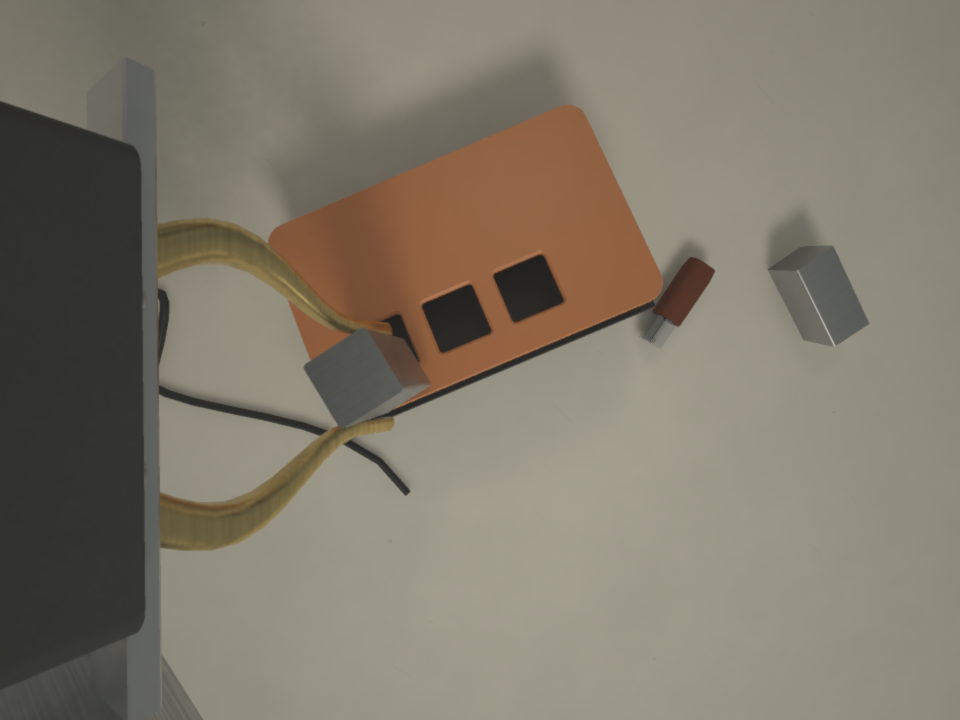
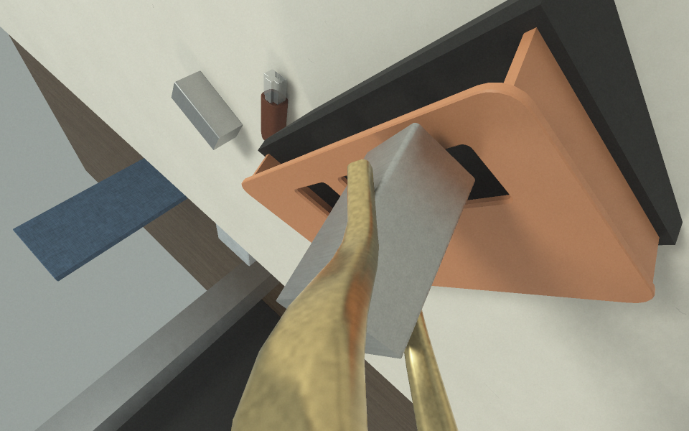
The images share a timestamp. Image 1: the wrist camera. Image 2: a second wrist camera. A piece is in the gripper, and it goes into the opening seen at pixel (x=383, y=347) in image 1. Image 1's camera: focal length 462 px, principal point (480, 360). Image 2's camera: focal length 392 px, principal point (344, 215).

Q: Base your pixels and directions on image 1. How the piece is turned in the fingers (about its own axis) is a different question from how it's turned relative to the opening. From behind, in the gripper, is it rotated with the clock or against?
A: against
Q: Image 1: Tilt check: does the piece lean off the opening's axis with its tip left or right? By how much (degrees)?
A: Right, 1°
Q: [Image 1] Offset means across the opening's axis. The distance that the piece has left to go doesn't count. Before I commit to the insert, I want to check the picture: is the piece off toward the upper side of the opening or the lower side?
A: It's off toward the lower side in the picture.
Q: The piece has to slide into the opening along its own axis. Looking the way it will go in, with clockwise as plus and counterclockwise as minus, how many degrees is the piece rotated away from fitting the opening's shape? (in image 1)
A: -9°
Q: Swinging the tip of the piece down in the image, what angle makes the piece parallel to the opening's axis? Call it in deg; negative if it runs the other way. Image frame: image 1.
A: 4
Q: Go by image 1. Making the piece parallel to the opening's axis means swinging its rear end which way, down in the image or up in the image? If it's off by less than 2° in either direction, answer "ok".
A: Up
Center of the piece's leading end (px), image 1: (393, 375)
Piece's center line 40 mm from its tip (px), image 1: (361, 377)
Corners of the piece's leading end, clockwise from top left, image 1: (356, 366), (402, 337), (432, 384), (385, 414)
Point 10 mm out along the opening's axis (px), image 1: (376, 344)
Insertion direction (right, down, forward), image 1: [0.05, 0.10, 0.99]
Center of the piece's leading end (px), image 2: (417, 166)
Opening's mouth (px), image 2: (454, 181)
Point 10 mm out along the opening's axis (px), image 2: (442, 209)
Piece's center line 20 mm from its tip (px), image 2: (387, 224)
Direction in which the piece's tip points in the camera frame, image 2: [0.45, -0.76, 0.46]
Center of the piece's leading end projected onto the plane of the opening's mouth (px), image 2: (425, 151)
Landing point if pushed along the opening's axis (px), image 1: (397, 376)
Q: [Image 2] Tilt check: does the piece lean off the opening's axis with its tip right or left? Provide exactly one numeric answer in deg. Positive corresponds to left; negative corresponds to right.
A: -1
